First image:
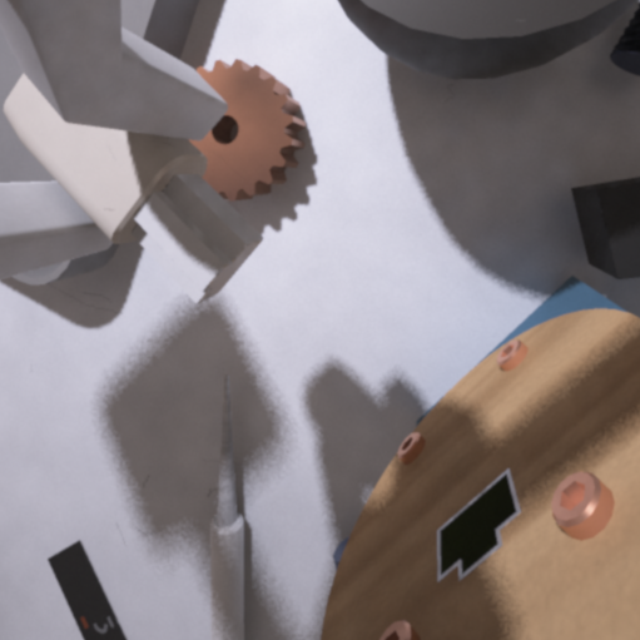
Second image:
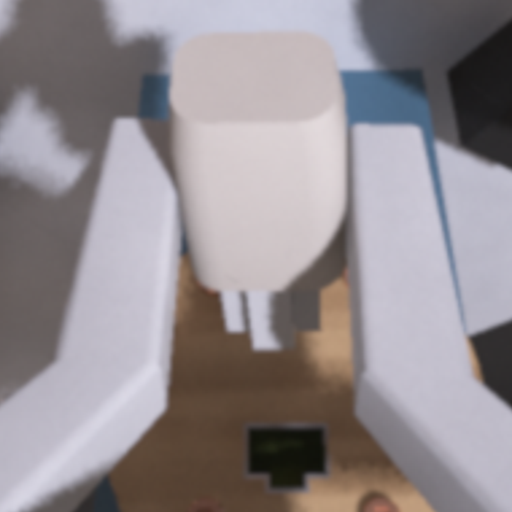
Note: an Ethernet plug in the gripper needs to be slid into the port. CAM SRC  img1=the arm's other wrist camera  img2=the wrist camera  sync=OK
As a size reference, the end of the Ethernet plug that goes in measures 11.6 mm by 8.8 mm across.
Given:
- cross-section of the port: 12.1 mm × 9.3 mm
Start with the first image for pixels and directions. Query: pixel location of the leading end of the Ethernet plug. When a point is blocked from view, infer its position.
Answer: (232, 270)

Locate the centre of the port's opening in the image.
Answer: (475, 522)

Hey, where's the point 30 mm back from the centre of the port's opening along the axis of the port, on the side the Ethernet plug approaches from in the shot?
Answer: (301, 336)

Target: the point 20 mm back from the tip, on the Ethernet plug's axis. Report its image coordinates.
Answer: (143, 180)

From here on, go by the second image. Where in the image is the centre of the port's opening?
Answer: (286, 450)

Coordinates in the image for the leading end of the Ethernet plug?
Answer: (274, 308)

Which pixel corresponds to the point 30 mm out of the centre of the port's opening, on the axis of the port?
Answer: (283, 359)

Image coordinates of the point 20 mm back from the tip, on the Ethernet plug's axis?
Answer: (266, 218)

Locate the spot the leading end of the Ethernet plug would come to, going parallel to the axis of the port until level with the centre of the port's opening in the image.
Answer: (280, 448)

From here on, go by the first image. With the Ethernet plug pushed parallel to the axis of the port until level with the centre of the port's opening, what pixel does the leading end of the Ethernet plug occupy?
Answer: (469, 526)

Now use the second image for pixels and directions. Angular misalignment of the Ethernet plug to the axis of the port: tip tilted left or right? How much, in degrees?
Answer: 1 degree right

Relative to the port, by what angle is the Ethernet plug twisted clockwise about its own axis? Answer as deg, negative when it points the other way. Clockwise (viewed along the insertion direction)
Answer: 1

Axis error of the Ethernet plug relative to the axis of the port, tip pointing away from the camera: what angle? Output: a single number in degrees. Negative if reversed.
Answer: 0
